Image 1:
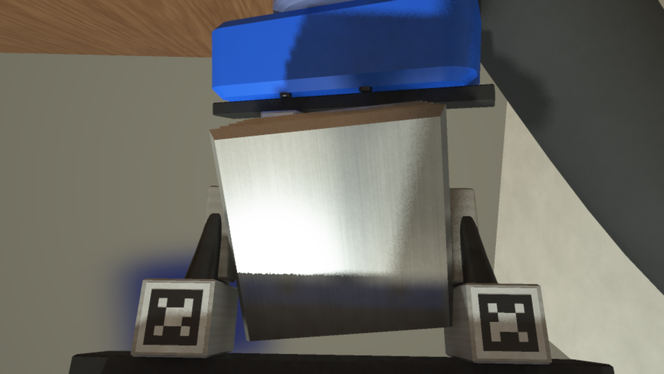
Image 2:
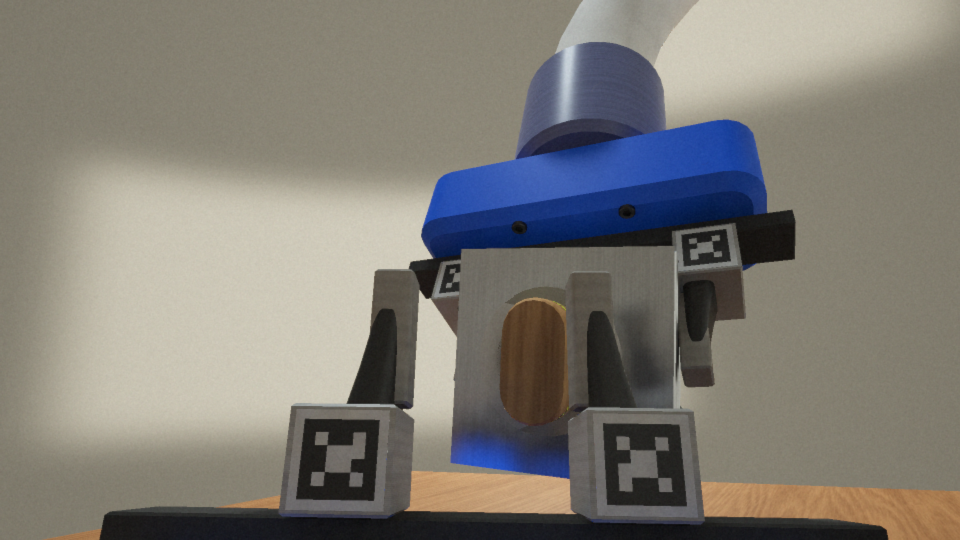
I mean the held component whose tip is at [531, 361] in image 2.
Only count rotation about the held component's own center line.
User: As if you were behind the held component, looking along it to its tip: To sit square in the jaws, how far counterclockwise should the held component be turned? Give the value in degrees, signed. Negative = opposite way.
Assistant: -6
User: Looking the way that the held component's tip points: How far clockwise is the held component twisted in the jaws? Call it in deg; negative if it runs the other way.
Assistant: -6
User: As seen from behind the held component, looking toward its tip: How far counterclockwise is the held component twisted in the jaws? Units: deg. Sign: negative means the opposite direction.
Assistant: 6
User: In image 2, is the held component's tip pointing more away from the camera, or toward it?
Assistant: Toward
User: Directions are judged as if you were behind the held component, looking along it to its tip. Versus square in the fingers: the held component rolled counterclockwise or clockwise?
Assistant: Counterclockwise
